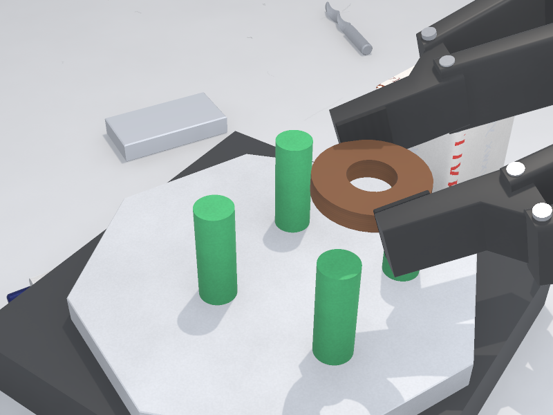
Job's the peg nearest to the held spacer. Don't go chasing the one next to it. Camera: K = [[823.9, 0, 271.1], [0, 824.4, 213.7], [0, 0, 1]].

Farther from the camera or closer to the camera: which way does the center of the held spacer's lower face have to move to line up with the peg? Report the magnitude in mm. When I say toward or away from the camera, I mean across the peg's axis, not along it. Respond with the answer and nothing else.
closer, 3 mm

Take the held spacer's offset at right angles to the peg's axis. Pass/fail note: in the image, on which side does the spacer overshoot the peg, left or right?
Right

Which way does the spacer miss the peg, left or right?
right

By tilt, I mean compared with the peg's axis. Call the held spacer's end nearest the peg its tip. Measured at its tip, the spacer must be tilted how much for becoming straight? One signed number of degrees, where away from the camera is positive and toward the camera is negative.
-2°

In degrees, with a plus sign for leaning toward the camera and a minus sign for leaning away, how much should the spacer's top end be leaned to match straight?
-2°

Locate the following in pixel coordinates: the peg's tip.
(339, 264)

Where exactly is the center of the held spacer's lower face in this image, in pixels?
(369, 193)

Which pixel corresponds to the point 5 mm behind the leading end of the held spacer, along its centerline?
(371, 179)

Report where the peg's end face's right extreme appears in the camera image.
(362, 266)

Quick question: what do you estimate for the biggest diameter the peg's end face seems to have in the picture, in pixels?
45 px

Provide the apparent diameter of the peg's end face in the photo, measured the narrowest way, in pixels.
30 px

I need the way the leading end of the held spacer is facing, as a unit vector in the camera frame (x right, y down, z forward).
[-0.02, 0.75, 0.66]

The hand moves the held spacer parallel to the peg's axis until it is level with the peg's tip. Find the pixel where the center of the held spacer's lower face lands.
(363, 259)

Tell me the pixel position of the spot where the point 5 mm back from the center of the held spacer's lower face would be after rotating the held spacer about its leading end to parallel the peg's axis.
(371, 179)
